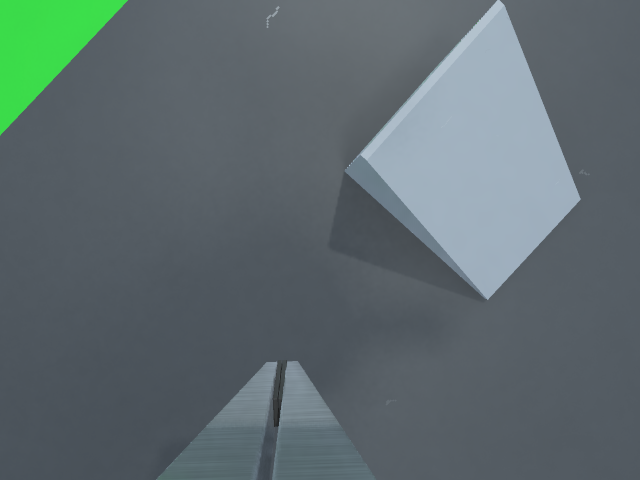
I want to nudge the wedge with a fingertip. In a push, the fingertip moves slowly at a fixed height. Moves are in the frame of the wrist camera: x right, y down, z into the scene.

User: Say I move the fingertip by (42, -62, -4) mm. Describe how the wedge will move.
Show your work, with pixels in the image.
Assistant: The push goes from (283, 372) to (416, 179).
In the image, it goes mostly up.
The center of mass is at (456, 161).
The push's line passes left of the center of mass.
Pushing up, left of the center of mass, turns it clockwise.
Answer: It slides, and turns clockwise by about 5° (seen from above).
